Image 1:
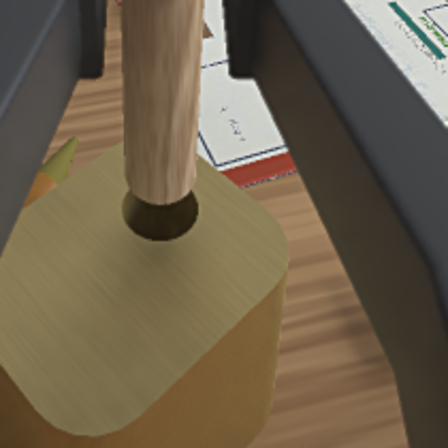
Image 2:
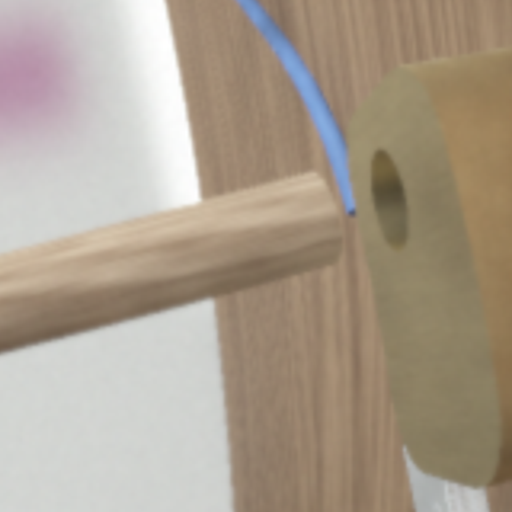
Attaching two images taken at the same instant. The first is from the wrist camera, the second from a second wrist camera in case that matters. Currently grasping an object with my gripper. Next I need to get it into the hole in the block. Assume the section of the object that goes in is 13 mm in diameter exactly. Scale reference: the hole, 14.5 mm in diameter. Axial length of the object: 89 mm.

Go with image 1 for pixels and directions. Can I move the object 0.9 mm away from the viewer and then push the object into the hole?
Not yet. Swing the object's back end 7 deg away from the viewer, pivoting on its tip. Then make that move, and push it straight in.
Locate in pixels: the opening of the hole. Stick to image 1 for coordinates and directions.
(160, 207)
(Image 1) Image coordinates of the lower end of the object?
(160, 171)
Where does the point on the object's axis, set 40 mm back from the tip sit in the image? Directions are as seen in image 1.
(162, 16)
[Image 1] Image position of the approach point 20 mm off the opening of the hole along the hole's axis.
(160, 130)
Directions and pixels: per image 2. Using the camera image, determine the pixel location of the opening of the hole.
(388, 200)
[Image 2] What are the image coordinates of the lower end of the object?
(322, 218)
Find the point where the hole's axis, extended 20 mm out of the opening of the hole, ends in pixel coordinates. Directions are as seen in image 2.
(256, 227)
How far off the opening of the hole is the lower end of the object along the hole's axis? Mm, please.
10.6 mm
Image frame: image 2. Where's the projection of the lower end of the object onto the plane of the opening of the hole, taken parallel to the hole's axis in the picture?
(391, 204)
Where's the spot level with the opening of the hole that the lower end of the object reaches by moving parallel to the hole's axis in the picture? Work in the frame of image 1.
(160, 211)
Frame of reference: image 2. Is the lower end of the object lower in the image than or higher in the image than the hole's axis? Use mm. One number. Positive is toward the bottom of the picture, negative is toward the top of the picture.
0.5
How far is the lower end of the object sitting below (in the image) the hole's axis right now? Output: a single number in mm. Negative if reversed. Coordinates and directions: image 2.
0.5
